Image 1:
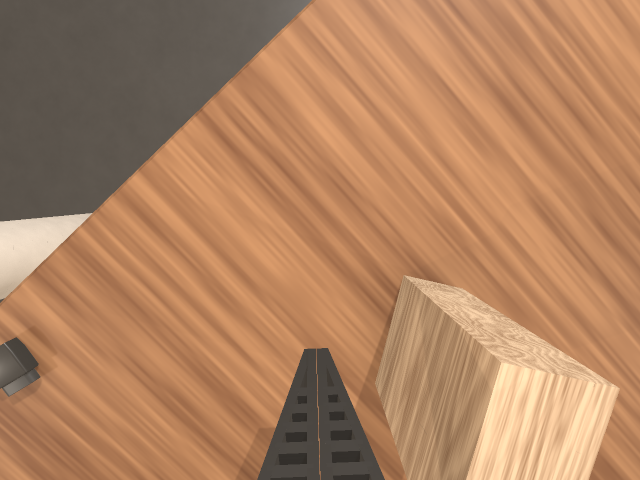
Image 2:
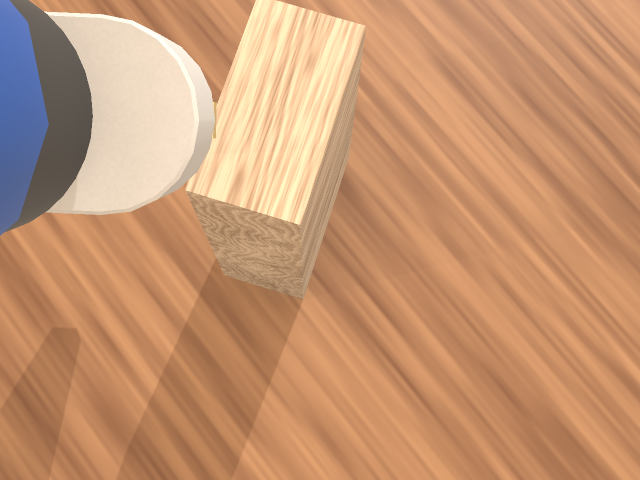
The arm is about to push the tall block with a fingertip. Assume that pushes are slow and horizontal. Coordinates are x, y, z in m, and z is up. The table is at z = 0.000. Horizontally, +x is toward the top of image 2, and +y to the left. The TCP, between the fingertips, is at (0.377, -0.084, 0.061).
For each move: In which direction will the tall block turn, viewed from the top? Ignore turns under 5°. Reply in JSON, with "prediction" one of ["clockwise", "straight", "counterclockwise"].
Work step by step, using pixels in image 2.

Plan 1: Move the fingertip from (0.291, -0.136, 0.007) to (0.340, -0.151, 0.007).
Center of mass: (283, 170)
Path: (270, 370) to (309, 252)
Looking along the push, its line passes 0.014 m right of the center of mass.
Pushing on the right turns it counterclockwise.
Answer: {"prediction": "counterclockwise"}
